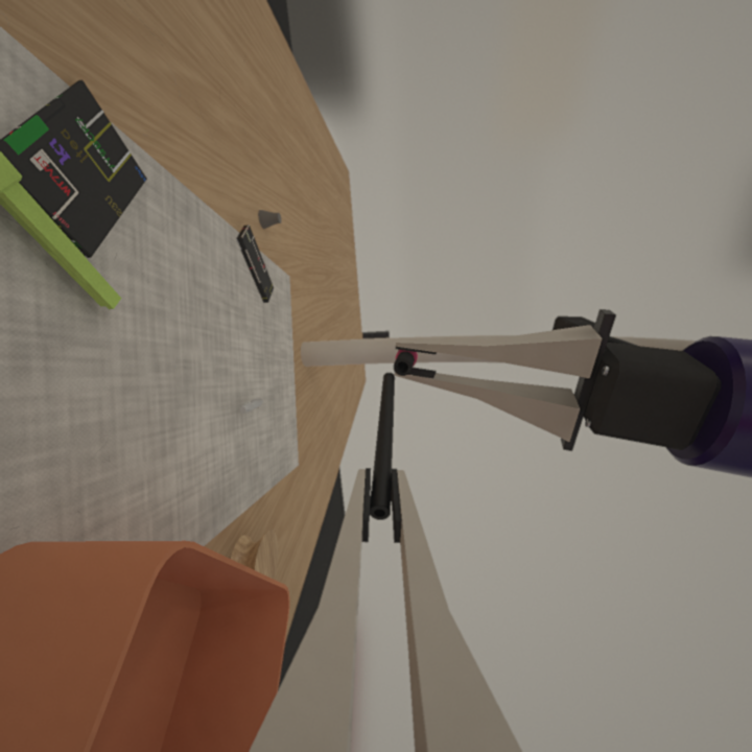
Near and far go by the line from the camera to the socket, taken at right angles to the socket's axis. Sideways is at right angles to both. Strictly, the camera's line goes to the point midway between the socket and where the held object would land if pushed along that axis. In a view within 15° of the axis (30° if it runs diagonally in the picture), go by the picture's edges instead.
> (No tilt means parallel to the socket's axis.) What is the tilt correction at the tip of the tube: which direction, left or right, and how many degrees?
Right, 10°

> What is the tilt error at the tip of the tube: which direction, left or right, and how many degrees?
Left, 10°

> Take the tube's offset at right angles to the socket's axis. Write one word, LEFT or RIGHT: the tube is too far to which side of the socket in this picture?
LEFT

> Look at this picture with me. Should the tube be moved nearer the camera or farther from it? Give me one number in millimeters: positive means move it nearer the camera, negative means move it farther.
+6 mm

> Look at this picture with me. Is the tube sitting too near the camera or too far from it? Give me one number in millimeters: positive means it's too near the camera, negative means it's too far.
-6 mm

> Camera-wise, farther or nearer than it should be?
Farther
